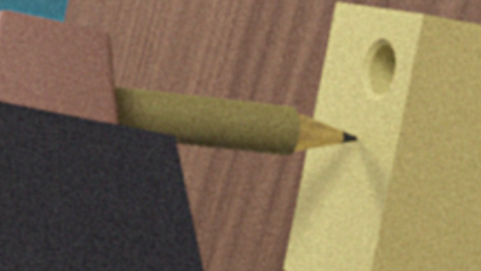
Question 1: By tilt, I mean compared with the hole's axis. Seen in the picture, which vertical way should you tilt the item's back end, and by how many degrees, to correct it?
Up, 2°
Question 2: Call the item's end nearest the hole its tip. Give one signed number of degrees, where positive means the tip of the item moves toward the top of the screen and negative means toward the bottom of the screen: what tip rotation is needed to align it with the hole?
-2
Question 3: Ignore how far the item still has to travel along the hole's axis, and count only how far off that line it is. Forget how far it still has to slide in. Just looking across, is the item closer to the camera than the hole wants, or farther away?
farther away
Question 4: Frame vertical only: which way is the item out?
Toward the bottom
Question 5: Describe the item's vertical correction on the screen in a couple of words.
Move it up
